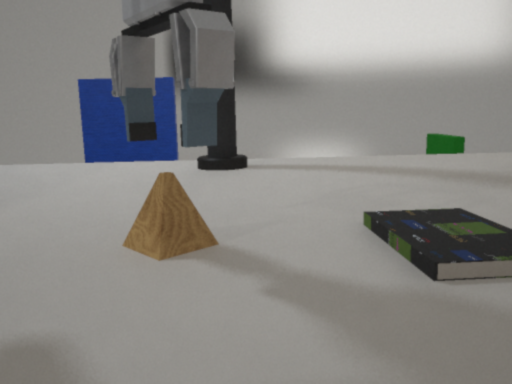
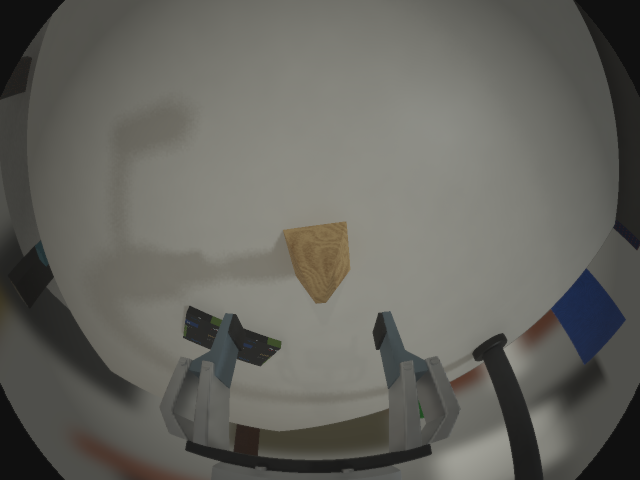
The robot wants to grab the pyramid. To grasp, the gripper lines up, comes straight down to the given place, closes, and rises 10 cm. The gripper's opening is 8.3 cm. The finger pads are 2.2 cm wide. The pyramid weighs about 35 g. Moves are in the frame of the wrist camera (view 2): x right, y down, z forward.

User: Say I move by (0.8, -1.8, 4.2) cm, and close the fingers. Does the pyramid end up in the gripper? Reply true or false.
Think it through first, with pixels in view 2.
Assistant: Open fingertips: (267, 284) and (372, 281)
Their height above the table: 3.3 cm
Way in: clear.
The fingers overlap it by 2.2 cm from their tips.
Width at the pads: 2.6 cm
Once gripped, the pads press on it about 25° from head-on.
Weight: about 35 g
Center of mass: (319, 262), 0.5 cm horizontally from the middle of where it's gripped
The pads can hold that.
Answer: true
